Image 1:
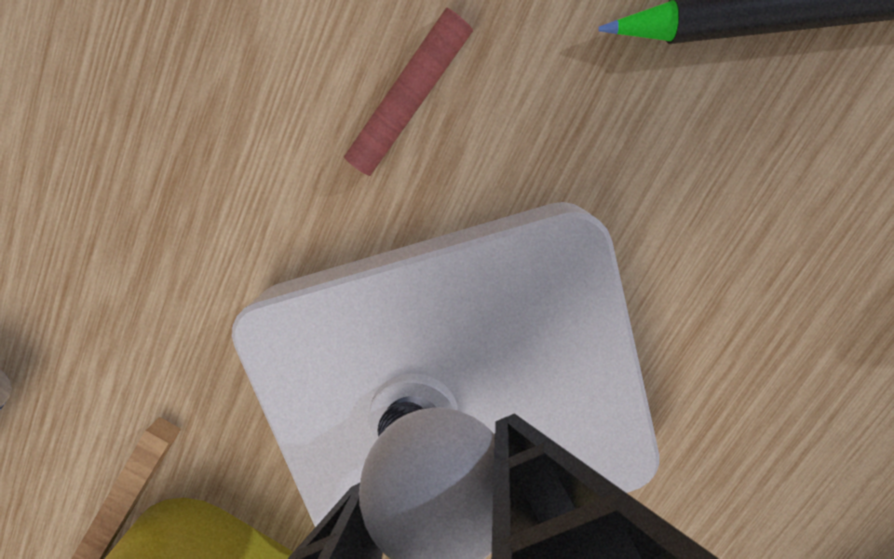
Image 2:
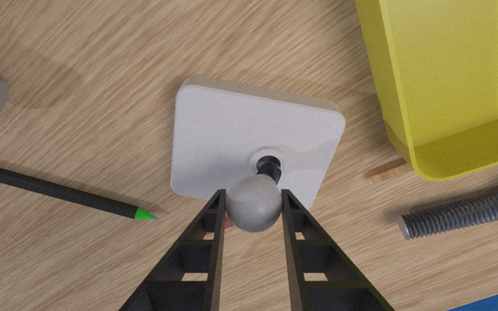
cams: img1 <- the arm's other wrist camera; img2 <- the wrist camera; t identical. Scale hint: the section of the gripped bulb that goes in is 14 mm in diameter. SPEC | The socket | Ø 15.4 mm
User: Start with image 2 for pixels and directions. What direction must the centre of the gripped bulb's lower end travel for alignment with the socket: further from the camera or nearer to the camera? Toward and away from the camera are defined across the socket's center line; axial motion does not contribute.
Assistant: Nearer
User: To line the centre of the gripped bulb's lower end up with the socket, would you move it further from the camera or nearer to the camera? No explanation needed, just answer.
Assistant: Nearer
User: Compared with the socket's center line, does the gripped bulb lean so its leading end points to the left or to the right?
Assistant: Right
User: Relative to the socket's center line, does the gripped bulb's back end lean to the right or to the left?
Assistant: Left
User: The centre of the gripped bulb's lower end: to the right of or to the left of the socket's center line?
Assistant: Right
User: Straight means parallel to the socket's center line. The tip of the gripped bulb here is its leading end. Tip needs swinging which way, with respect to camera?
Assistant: Toward the camera.
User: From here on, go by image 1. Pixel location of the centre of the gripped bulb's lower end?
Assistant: x=403, y=427
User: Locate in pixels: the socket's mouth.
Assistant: x=412, y=422
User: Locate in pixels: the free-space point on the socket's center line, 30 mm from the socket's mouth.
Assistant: x=400, y=501
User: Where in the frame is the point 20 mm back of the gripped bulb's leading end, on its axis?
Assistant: x=422, y=461
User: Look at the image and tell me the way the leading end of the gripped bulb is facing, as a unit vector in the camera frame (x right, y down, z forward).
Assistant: [-0.29, -0.11, 0.95]
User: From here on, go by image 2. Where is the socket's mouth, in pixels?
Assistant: x=268, y=165
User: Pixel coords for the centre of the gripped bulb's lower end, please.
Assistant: x=271, y=170
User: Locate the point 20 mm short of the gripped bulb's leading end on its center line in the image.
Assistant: x=260, y=190
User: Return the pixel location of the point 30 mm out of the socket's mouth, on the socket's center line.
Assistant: x=271, y=197
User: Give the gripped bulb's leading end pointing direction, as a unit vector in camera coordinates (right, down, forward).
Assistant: [0.36, -0.51, 0.78]
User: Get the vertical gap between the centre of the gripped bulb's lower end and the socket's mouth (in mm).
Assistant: 3.3
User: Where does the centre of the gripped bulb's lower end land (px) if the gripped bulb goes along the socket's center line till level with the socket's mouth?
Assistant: x=270, y=167
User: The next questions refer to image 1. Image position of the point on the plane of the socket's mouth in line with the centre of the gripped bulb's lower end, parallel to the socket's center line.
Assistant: x=404, y=419
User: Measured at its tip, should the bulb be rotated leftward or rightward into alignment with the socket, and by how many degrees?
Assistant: Rightward, 16.4°
